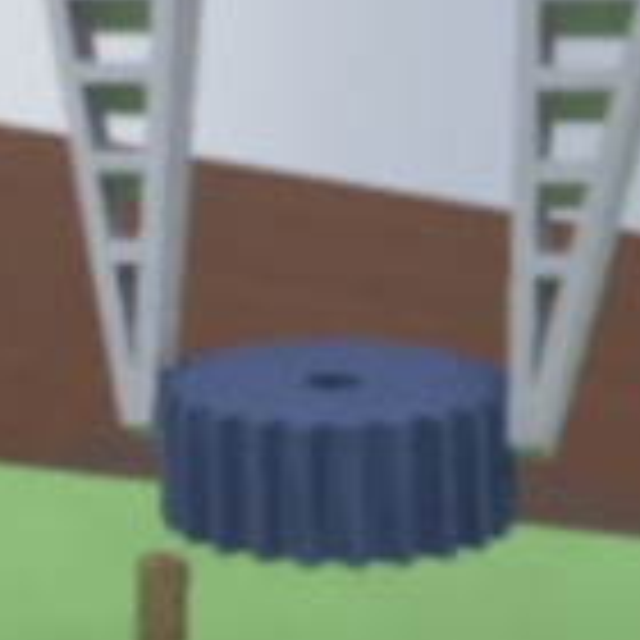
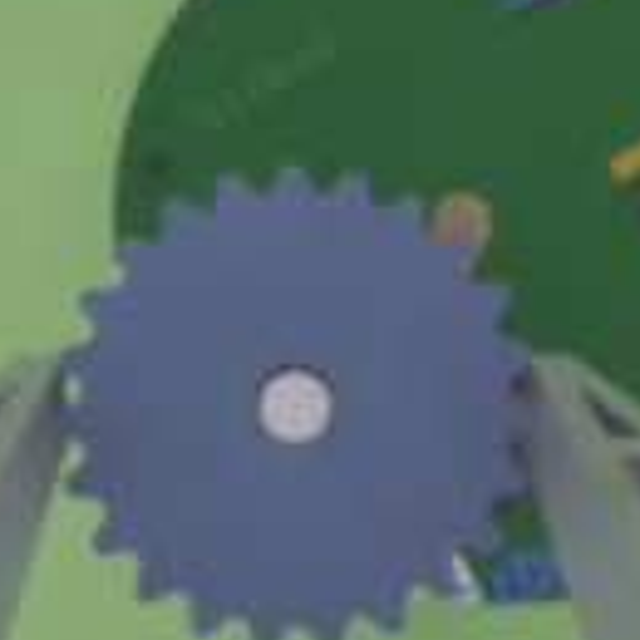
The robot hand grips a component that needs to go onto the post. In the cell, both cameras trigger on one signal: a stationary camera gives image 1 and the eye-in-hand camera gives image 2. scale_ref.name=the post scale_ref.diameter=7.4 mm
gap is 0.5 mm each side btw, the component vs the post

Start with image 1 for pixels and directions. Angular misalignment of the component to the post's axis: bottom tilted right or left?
right
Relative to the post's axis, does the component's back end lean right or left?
left
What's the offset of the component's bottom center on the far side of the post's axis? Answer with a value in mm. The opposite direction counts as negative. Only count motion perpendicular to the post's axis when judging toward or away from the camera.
19.0
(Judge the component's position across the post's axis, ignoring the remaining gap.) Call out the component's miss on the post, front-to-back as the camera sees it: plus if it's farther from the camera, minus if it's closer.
+19.0 mm
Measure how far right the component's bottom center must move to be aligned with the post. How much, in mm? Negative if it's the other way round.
-24.7
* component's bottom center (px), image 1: (336, 515)
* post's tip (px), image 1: (163, 558)
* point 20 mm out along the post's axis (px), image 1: (169, 425)
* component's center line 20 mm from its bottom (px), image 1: (332, 384)
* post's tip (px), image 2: (461, 222)
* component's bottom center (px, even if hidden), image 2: (295, 406)
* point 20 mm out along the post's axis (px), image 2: (471, 194)
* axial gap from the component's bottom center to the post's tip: 2.7 mm
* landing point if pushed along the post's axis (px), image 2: (296, 407)
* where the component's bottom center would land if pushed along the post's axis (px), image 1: (336, 532)
